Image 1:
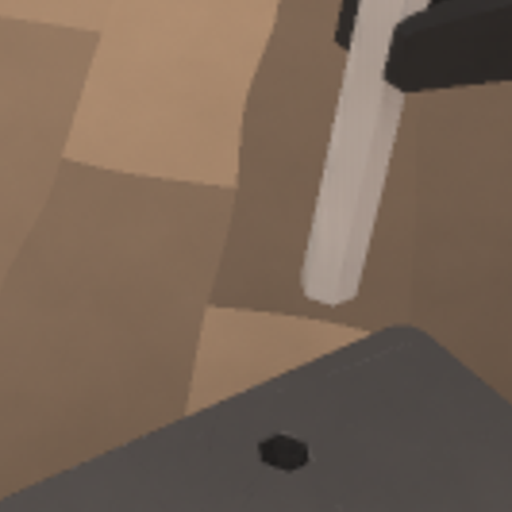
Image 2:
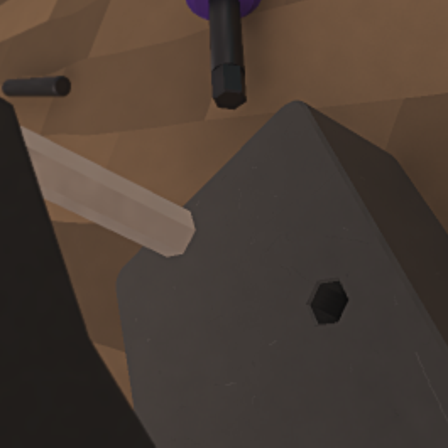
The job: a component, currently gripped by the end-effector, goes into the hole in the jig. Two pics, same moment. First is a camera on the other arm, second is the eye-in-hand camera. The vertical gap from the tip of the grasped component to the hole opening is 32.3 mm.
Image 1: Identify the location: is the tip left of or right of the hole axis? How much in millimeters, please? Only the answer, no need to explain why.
Right, 1 mm
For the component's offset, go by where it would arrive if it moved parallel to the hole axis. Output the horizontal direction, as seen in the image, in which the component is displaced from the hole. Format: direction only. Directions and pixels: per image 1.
right
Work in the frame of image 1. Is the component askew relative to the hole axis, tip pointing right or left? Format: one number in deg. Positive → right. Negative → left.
0
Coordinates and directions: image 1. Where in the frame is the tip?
(328, 286)
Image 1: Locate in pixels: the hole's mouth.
(284, 450)
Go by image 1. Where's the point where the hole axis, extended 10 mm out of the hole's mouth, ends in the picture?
(295, 403)
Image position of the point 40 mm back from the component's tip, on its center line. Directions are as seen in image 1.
(388, 26)
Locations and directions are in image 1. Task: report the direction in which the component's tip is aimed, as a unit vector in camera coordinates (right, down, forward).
[-0.01, 0.66, 0.75]
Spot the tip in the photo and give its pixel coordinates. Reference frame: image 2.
(178, 234)
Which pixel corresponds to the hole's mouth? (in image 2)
(326, 301)
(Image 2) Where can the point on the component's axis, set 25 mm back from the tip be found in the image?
(46, 169)
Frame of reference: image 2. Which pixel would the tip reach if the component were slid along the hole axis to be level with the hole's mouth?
(325, 306)
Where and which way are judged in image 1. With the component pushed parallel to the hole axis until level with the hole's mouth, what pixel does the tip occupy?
(290, 451)
